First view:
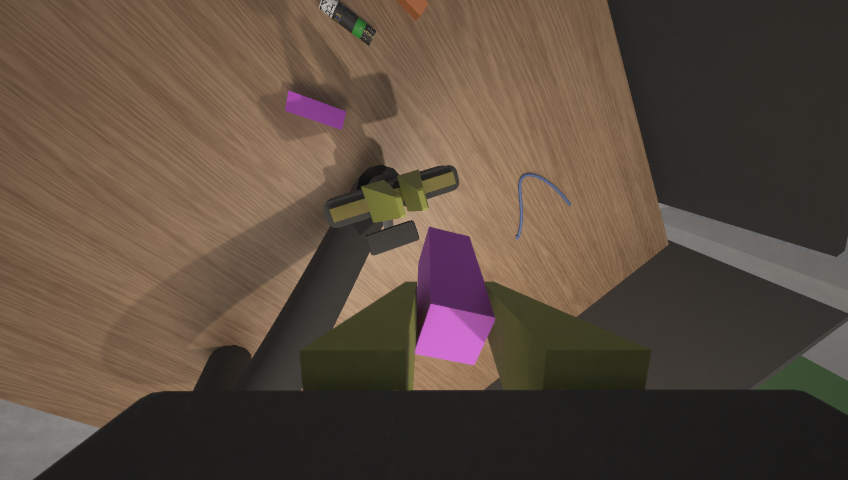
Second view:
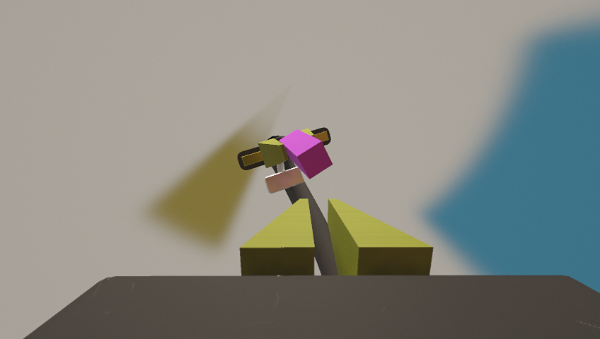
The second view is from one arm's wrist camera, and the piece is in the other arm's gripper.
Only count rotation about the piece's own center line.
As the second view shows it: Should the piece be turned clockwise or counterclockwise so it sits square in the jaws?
Clockwise

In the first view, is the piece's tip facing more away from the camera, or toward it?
Away
